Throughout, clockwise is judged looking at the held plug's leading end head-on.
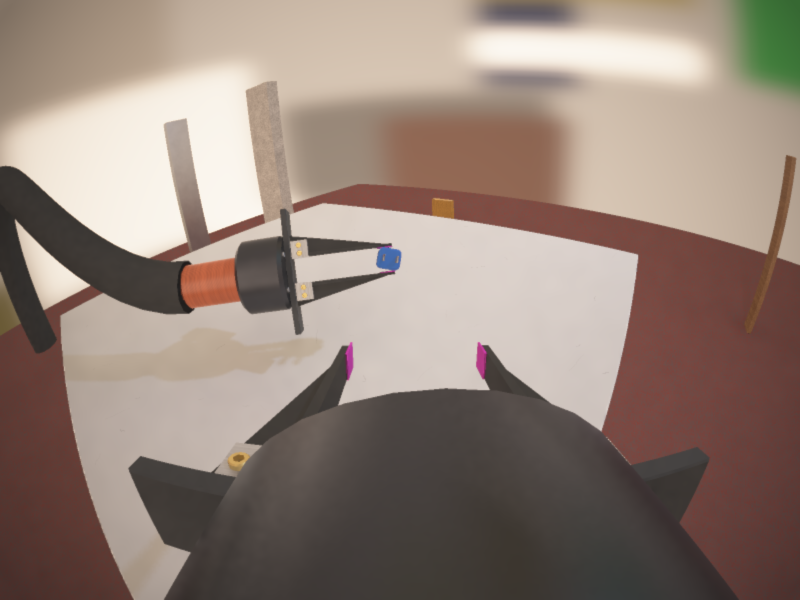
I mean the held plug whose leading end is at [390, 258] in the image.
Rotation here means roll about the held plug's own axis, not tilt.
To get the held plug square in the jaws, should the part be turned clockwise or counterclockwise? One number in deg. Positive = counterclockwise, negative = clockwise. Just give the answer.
16
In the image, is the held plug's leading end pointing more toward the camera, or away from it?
toward
